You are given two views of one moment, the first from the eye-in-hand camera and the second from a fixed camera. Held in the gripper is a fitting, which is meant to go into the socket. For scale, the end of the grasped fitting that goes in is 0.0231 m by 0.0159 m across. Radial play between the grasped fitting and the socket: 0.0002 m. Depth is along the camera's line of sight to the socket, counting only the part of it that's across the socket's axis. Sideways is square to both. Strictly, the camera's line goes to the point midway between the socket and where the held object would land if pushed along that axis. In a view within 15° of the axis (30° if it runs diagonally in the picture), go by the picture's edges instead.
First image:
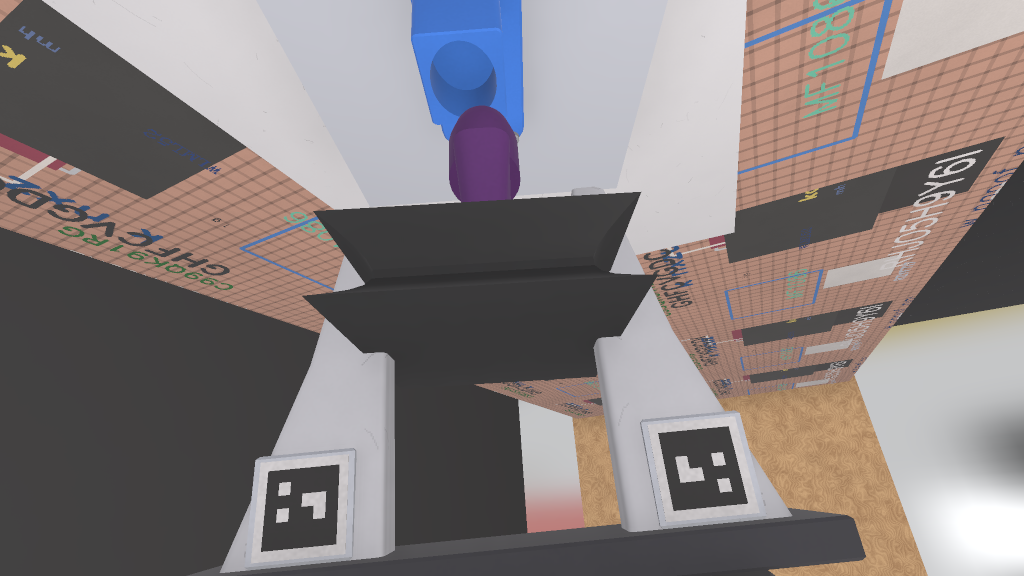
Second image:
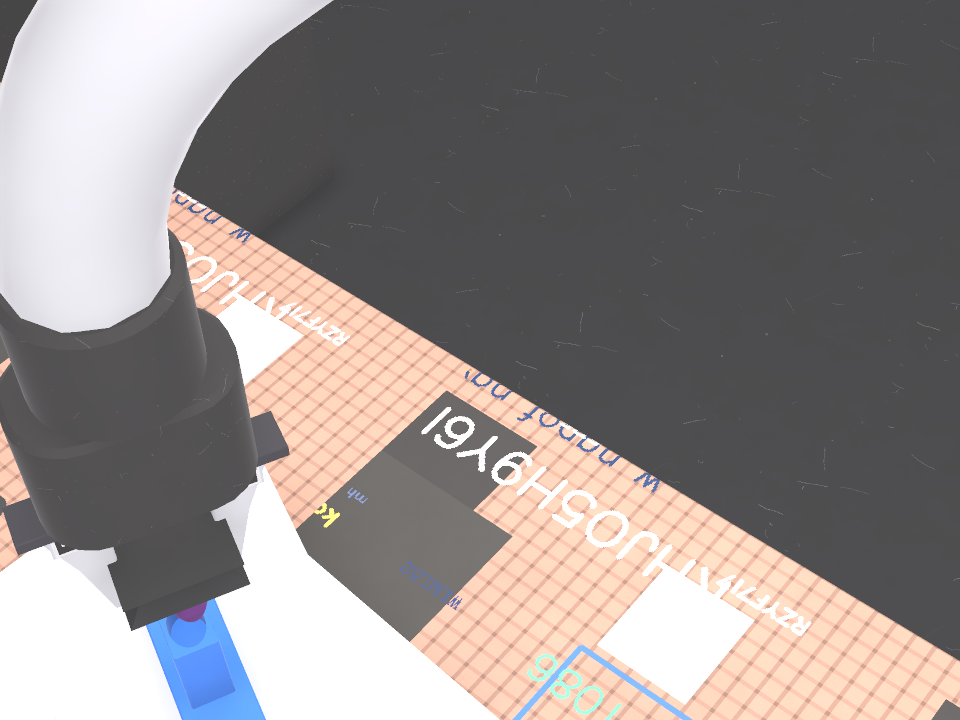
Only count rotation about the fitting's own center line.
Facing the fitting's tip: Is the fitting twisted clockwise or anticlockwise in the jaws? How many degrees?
Anticlockwise, 1°
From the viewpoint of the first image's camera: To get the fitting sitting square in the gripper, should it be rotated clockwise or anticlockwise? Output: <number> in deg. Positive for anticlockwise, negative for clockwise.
1
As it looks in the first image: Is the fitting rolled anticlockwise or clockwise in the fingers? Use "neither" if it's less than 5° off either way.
neither
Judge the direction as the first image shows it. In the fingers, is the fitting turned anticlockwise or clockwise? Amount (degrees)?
Clockwise, 1°
